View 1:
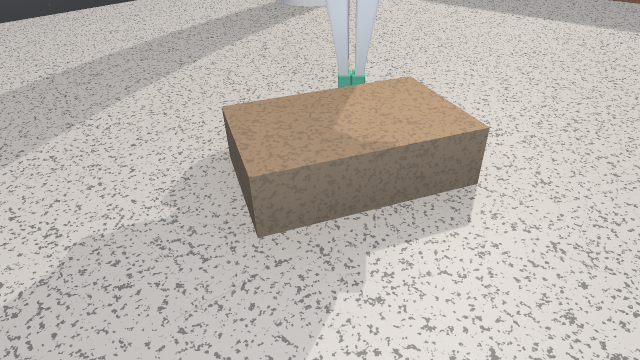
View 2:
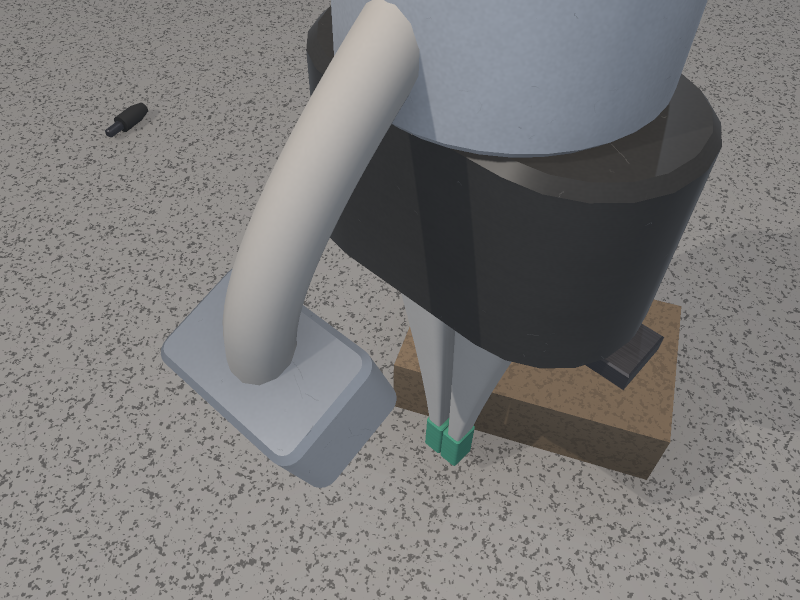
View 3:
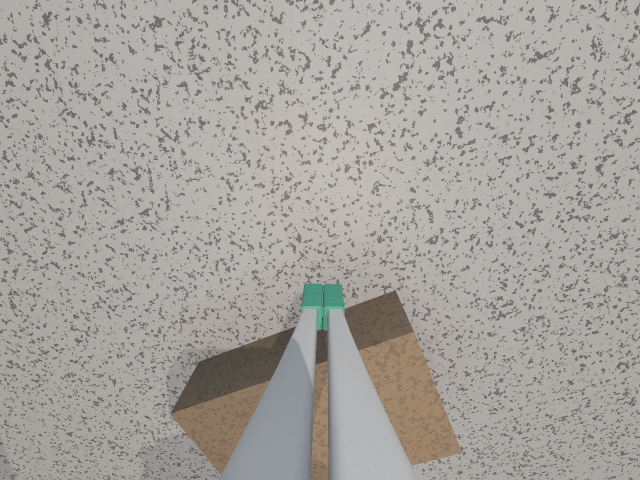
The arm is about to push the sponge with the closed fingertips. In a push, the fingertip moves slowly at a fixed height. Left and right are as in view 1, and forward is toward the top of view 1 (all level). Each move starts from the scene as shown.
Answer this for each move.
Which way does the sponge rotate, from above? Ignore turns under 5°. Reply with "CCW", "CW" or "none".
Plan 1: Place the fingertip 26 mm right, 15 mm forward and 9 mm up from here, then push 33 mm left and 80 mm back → CW
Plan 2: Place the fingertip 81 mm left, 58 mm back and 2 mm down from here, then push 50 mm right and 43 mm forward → CW
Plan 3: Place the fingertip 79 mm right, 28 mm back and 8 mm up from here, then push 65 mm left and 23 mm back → none
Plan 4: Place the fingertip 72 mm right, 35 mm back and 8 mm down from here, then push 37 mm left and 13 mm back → none
